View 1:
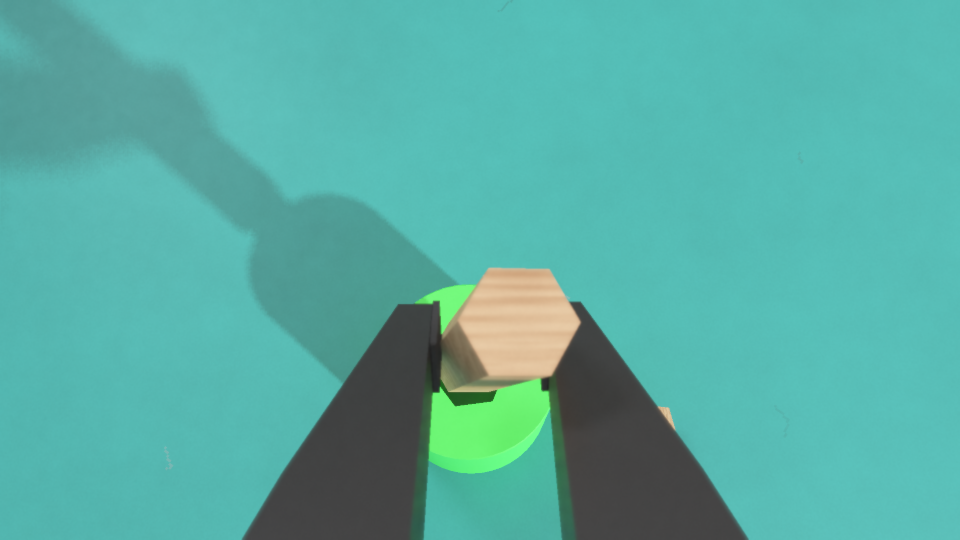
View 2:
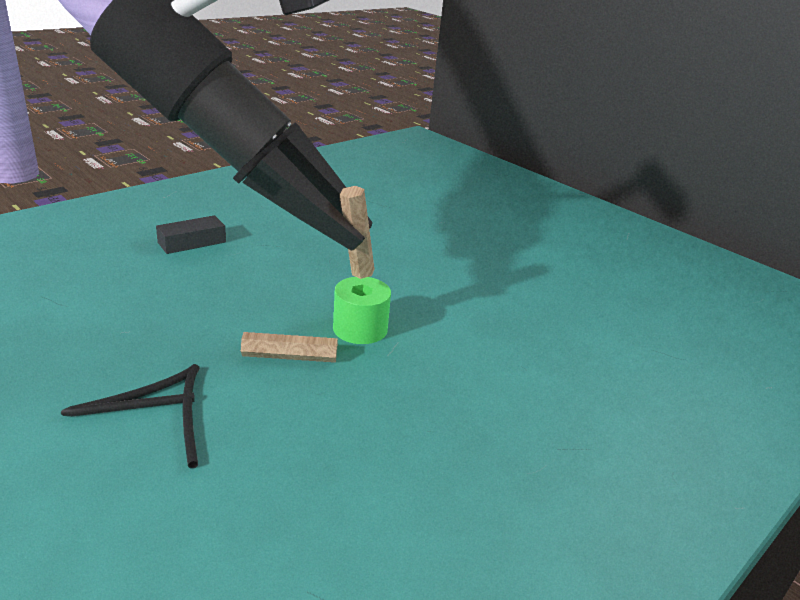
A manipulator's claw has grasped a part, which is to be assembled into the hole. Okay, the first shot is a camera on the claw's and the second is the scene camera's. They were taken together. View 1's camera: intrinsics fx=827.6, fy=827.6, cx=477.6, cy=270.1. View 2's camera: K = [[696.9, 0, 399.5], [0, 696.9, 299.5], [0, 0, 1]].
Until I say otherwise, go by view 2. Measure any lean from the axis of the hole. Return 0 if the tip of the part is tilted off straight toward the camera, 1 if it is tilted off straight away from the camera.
1
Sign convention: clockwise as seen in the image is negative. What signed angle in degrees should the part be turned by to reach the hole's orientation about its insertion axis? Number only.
7
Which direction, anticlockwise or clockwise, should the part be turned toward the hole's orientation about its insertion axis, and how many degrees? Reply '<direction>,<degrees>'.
anticlockwise,7
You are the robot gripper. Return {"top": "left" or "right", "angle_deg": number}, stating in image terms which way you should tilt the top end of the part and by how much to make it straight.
{"top": "right", "angle_deg": 10}
